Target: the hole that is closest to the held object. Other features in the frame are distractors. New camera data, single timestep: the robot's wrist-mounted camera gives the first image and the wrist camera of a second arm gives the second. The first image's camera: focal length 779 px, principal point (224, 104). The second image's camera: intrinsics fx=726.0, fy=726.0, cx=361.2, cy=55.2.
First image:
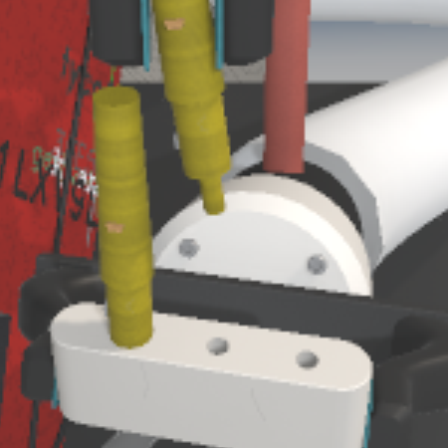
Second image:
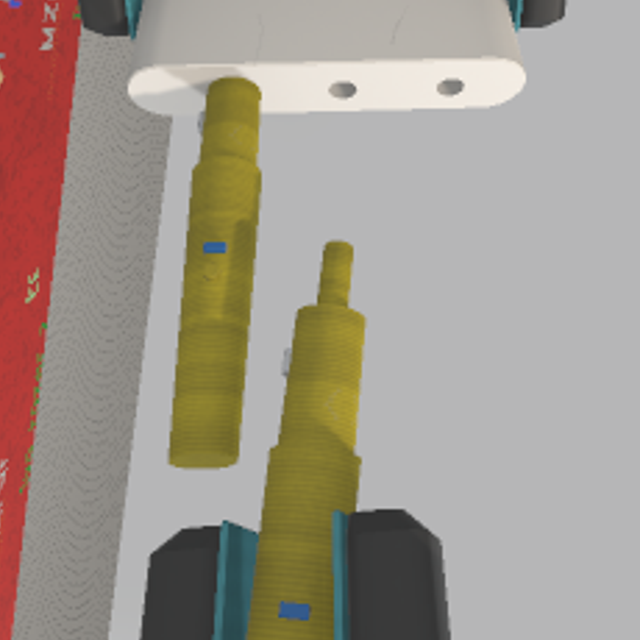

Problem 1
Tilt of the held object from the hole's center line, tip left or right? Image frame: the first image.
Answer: right

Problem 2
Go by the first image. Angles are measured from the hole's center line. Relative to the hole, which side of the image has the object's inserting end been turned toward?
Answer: Right

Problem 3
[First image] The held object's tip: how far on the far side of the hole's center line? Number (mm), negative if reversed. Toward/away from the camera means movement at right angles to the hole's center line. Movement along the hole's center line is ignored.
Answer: 4.2

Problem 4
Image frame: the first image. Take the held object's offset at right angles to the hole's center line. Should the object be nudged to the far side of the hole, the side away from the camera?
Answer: No
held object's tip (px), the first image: (214, 209)
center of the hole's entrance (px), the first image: (217, 346)
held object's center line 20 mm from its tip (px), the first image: (198, 109)
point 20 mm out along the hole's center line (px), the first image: (217, 261)
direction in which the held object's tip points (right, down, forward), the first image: [0.13, 0.88, 0.45]
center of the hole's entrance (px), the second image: (342, 90)
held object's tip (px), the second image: (339, 246)
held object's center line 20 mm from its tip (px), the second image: (319, 419)
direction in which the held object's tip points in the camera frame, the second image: [0.09, -0.77, 0.63]
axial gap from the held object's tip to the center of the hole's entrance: 28.0 mm
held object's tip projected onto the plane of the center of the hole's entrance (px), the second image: (334, 74)
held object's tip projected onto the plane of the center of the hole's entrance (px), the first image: (215, 330)

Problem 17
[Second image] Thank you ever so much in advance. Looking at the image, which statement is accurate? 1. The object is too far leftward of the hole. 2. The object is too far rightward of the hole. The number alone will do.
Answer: 1

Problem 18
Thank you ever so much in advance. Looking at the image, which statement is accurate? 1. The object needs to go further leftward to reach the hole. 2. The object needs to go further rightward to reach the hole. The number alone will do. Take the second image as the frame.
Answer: 2

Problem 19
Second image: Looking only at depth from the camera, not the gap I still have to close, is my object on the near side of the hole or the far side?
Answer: It's on the near side.
